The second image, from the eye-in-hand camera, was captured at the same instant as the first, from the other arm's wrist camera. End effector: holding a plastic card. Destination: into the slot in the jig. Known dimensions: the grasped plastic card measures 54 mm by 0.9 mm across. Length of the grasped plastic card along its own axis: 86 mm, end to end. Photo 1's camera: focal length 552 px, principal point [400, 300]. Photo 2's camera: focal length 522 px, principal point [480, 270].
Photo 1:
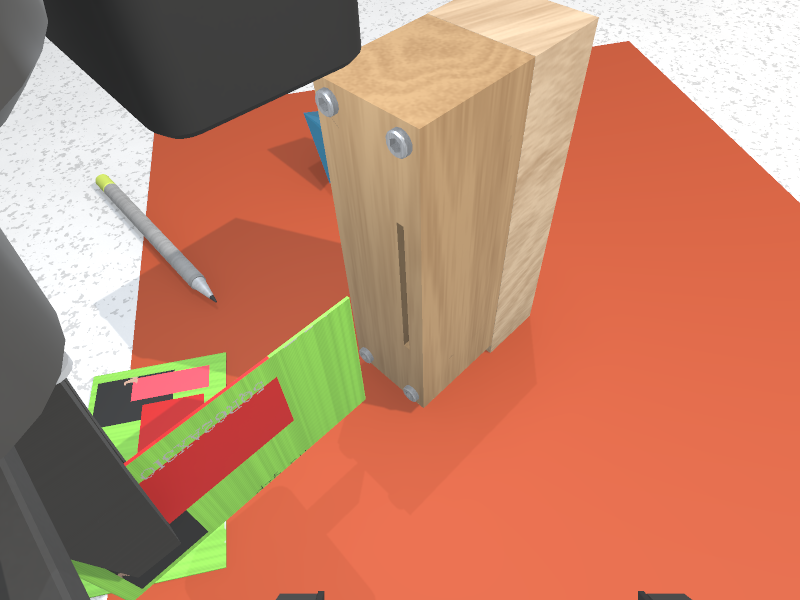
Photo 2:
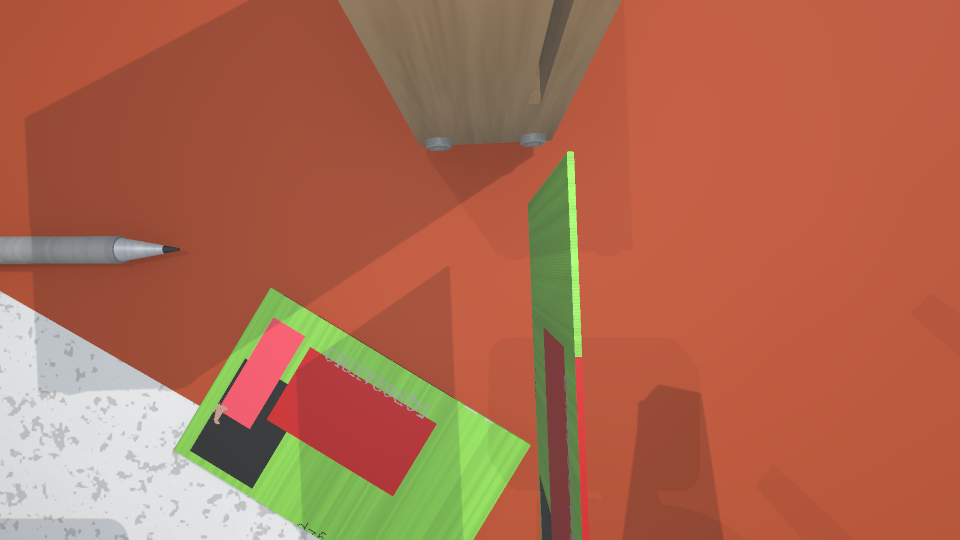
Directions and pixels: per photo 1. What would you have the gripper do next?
Shift the plastic card 5.3 mm toward the top of the picture and 10.1 mm toward the viewer. Then slide it straight in.
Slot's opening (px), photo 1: [403, 293]
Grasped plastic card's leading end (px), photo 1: [357, 353]
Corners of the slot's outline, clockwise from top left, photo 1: [396, 222], [403, 226], [409, 349], [403, 345]
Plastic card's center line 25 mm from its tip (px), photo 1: [291, 408]
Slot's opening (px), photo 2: [550, 47]
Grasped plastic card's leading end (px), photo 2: [543, 184]
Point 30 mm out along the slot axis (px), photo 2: [558, 242]
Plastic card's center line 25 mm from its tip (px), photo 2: [549, 326]
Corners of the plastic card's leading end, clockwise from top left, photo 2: [564, 153], [571, 153], [532, 202], [528, 202]
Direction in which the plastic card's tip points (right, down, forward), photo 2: [-0.04, -1.00, -0.01]
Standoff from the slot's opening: 19.3 mm
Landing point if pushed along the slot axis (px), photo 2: [539, 75]
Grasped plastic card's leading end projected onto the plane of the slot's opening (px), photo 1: [403, 316]

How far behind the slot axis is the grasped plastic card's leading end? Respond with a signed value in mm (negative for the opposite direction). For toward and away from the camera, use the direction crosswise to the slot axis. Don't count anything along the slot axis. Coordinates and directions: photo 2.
11.2

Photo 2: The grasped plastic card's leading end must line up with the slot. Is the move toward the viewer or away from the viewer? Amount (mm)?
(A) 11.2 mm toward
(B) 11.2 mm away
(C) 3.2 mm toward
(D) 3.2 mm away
A
